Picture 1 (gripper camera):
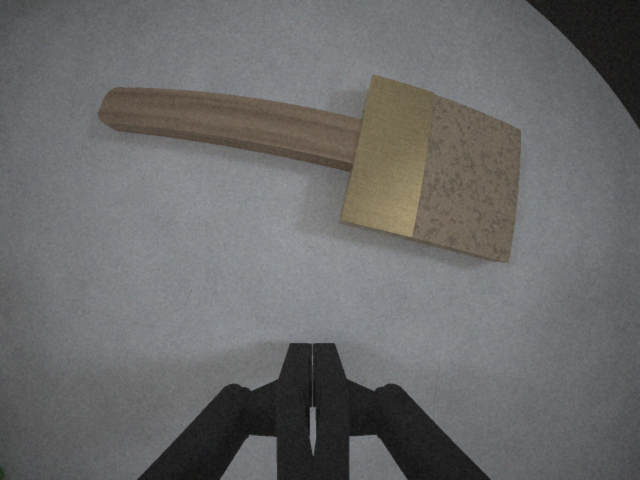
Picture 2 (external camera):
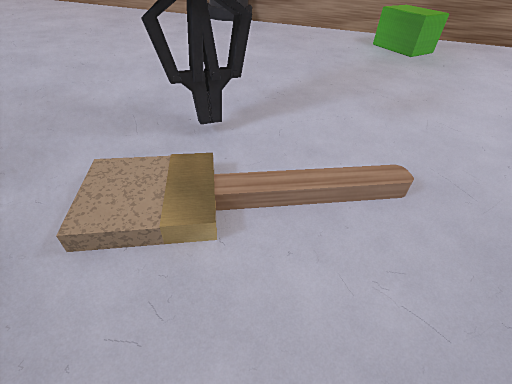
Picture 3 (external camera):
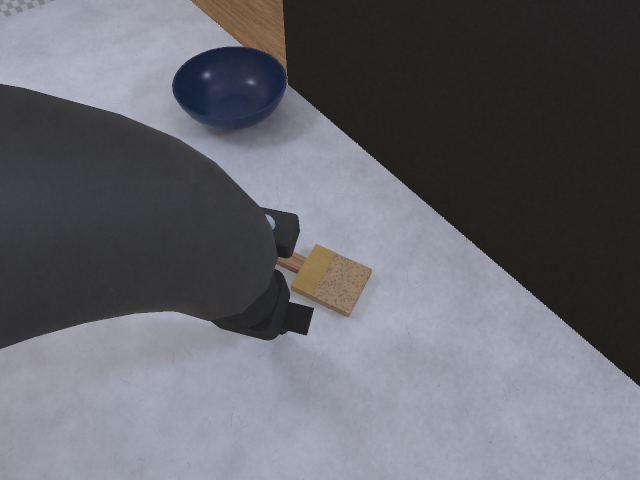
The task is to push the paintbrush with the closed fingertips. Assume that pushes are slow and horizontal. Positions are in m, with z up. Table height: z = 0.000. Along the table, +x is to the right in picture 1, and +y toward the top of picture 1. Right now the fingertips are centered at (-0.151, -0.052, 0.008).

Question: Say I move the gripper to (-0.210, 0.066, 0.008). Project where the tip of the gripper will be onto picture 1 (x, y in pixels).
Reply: (180, 70)

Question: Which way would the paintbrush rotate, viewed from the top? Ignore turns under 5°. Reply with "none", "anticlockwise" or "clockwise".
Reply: clockwise
